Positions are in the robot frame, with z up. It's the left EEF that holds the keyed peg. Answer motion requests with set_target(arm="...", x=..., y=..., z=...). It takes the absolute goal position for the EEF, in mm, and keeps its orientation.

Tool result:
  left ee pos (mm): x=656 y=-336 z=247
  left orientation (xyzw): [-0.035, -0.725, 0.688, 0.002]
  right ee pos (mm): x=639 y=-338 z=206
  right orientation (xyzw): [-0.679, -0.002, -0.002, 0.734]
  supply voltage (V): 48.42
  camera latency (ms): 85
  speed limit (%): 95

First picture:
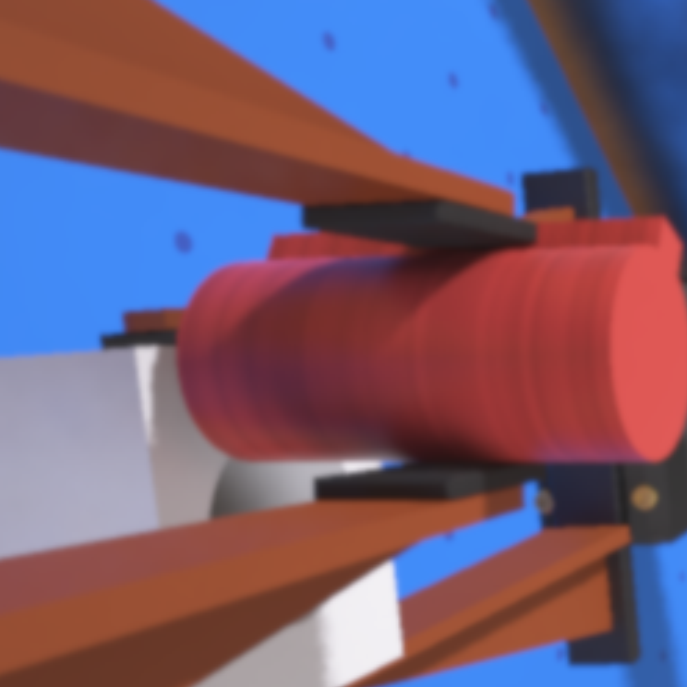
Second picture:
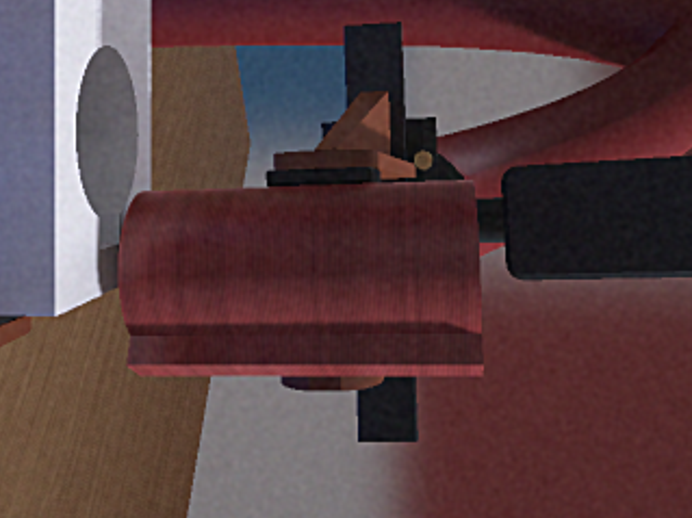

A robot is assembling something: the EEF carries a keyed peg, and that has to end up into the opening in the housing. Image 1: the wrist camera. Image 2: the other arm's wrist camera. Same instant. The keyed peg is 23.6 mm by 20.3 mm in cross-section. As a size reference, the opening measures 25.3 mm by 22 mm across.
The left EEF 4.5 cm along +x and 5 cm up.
set_target(arm="left", x=701, y=-336, z=297)
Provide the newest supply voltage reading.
48.42 V
